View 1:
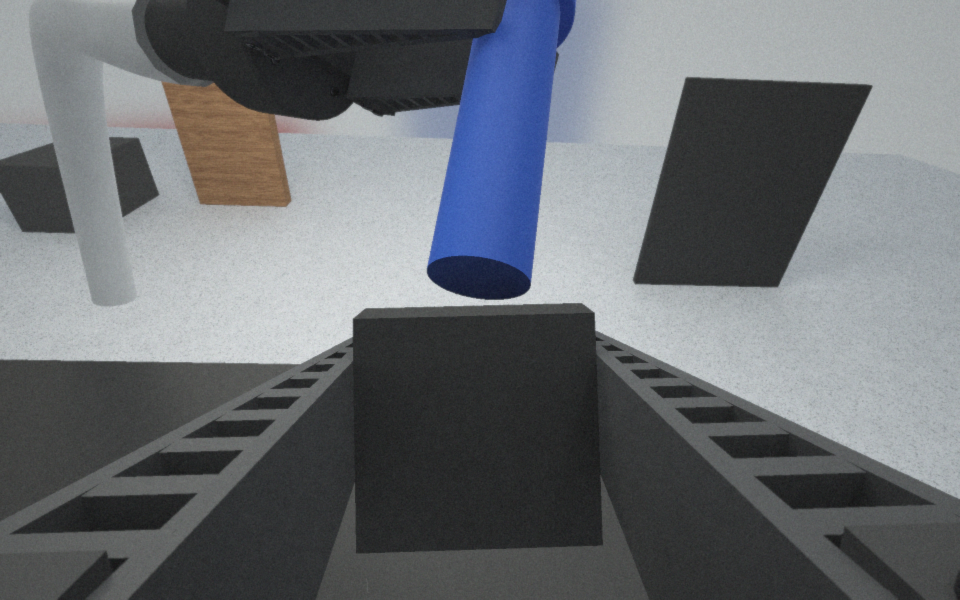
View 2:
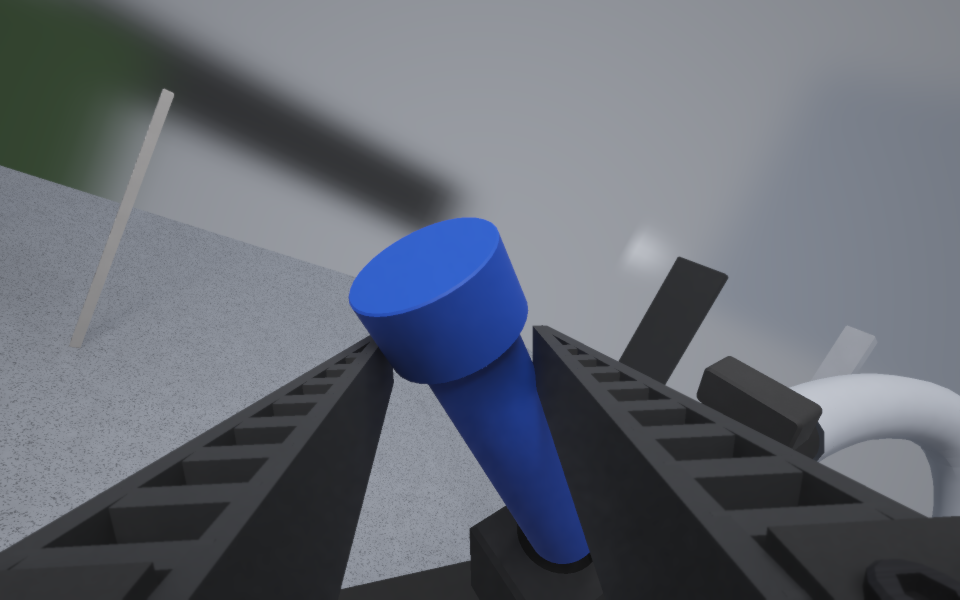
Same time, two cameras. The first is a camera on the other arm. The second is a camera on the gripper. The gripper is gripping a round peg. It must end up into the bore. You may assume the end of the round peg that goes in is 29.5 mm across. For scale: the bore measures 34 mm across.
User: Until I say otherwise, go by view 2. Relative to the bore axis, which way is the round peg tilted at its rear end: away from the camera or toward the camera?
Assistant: Toward

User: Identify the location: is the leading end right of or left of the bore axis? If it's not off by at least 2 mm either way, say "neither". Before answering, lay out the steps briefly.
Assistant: Leading end at (563, 524), bore at (558, 530)
Gap along the axis ≈ 7.7 mm
Pushed straight in, it lands at (561, 535)
Its miss has a component of 3.8 px right
Scale that way ≈ 2.55 px/mm
Offset = 3.8 / 2.55 = 1.5 mm
Final answer: neither

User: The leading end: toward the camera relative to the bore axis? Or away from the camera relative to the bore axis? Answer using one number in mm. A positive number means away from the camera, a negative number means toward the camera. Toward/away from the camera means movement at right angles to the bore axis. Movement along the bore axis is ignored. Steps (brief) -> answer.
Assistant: View 2: leading end at (563, 524), bore at (558, 530)
View 1: leading end at (478, 280), bore at (487, 307)
Let g be the gap along the axis, d the offset away from view 2's camera, and s the offset to the right in view 2
s ≈ 1.5 mm
In view 2 it looks 2.5 mm out along the axis: 0.52 g + 0.86 d - 0.01 s = 2.5
In view 1 it looks 7.7 mm out along the axis: 1.0 g + 0.01 d + 0.01 s = 7.7
Solving: g = 7.7 mm, d = -1.7 mm
Final answer: -1.7

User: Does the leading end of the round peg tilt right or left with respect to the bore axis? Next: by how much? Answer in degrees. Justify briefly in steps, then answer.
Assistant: Leading end at (563, 524)
50 mm back along its center line: (523, 450)
If it were straight, that would be at (577, 439)
The difference has a component of 50.7 px left
At about 3.04 px/mm, that's 50.7 / 3.04 = 16.7 mm
Its rear end leans asin(16.7 / 50) = 20° that way, so its leading end points right
Final answer: Right, 20 deg
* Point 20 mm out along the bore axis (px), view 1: (485, 236)
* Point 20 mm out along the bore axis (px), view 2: (562, 500)
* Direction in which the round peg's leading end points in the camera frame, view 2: [0.37, 0.76, 0.53]
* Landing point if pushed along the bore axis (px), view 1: (479, 307)

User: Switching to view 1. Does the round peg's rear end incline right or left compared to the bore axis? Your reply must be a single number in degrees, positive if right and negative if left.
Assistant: 9
